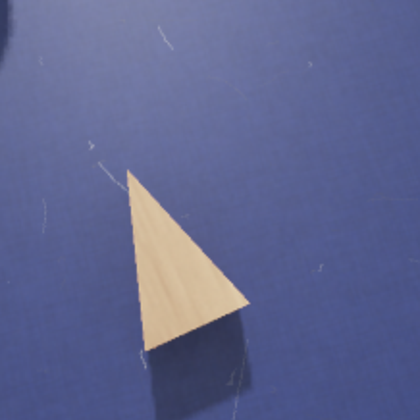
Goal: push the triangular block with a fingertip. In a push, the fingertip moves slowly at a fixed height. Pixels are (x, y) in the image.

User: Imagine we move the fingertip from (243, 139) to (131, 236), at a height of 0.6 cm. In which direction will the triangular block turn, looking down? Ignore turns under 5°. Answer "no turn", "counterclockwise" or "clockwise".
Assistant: counterclockwise
